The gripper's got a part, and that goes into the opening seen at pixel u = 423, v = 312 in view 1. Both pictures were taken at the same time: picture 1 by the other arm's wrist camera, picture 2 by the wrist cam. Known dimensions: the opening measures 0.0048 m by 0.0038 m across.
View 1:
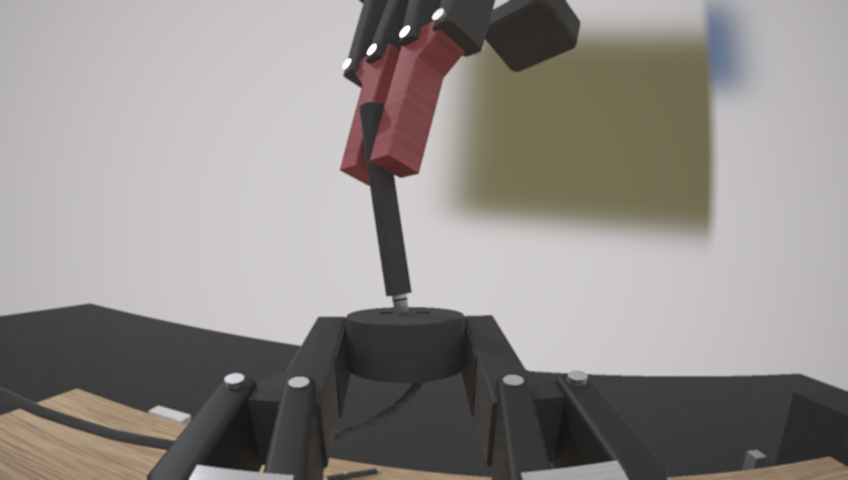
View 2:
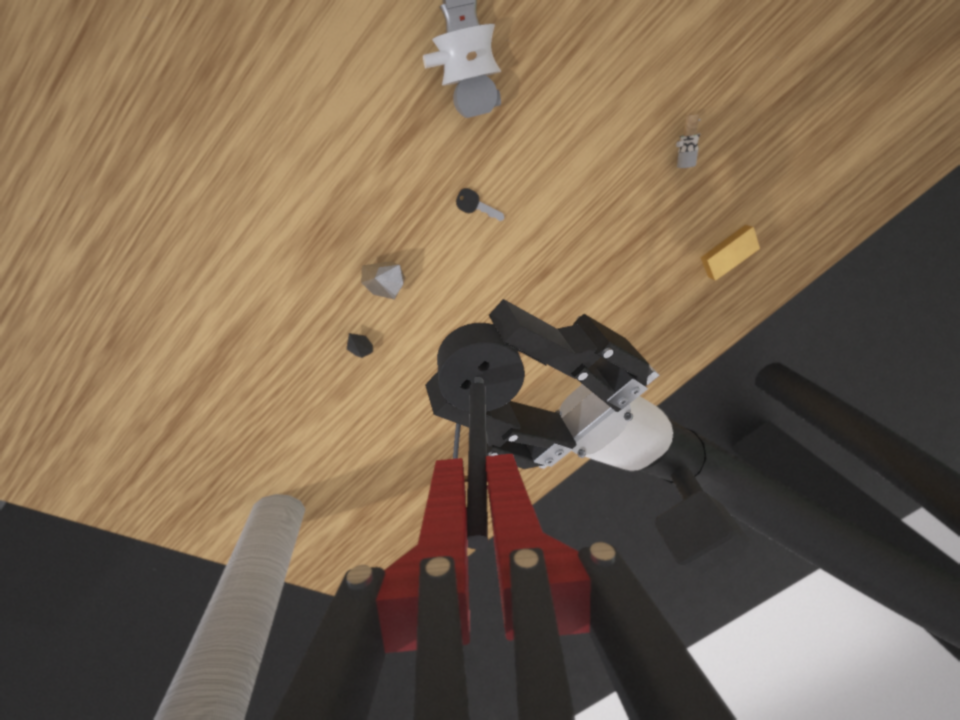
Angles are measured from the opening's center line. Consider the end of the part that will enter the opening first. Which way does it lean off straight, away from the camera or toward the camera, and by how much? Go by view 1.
Toward the camera, 2°

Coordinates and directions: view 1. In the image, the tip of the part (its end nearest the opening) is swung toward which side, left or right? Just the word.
right

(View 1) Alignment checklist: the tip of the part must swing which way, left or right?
left

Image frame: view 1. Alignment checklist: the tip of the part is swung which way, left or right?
right

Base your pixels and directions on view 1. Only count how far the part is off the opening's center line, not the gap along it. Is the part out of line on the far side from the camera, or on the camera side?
On the camera side, 2.5 mm.

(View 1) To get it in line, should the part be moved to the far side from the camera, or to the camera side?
To the far side from the camera, 2.5 mm.

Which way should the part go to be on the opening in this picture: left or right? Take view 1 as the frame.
right

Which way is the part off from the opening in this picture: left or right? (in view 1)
left
